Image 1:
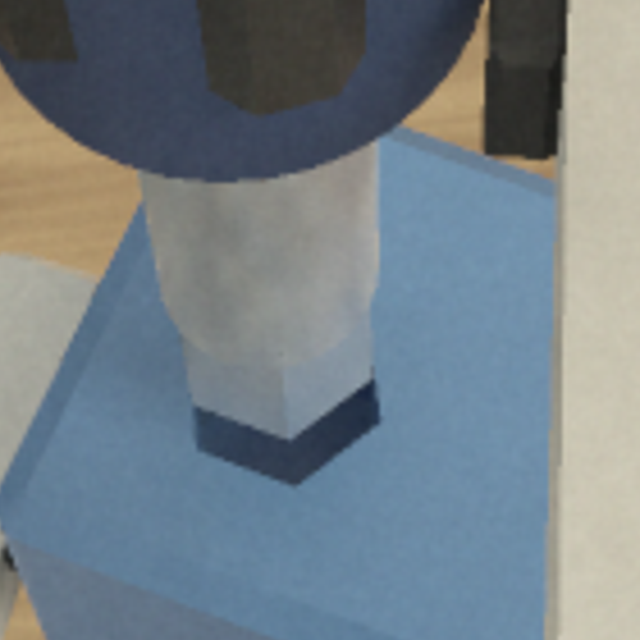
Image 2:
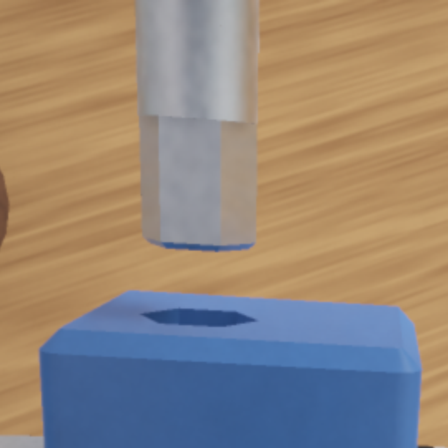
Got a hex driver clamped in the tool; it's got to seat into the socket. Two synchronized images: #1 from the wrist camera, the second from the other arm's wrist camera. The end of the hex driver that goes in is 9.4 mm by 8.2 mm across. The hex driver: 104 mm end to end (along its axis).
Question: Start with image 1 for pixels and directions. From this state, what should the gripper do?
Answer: It's lined up and straight, so guide it straight in.
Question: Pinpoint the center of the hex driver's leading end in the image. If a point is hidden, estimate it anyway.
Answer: (278, 347)
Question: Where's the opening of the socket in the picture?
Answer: (283, 385)
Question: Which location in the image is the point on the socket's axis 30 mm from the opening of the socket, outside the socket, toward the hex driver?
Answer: (255, 122)
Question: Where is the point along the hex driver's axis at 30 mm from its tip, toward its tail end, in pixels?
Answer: (247, 61)
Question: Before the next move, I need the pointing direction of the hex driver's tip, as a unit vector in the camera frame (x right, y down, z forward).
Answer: [-0.10, 0.50, 0.86]
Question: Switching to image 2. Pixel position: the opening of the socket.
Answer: (199, 317)
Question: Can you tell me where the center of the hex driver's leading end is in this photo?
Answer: (199, 246)
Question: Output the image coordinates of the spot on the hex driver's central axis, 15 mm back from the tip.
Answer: (197, 52)
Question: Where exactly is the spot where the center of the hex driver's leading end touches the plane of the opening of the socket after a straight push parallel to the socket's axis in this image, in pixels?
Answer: (199, 317)
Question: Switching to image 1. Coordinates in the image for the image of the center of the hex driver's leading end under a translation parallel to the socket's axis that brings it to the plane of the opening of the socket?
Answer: (282, 391)
